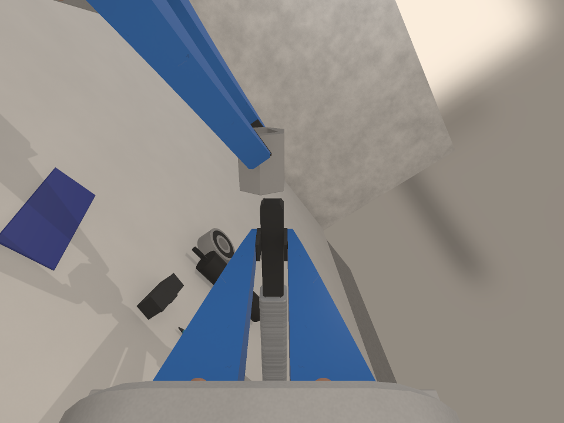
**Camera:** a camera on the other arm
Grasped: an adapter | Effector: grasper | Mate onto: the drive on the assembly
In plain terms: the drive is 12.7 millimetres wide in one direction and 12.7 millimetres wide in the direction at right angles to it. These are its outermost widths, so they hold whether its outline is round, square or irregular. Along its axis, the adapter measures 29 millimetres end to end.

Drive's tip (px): [272, 201]
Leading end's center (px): [262, 186]
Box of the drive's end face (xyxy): [261, 197, 281, 204]
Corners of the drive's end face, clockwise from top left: [263, 197], [281, 197], [281, 204], [261, 204]
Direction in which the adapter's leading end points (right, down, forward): [0.00, 0.91, 0.41]
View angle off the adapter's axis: 71°
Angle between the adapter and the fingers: 35°
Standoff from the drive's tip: 8 mm
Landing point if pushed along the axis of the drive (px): [263, 201]
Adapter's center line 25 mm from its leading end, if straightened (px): [261, 139]
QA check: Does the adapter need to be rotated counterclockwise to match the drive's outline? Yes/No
No
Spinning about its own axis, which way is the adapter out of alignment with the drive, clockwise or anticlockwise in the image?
It's out anticlockwise.
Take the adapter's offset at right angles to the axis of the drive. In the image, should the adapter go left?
No
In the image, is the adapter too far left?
Yes
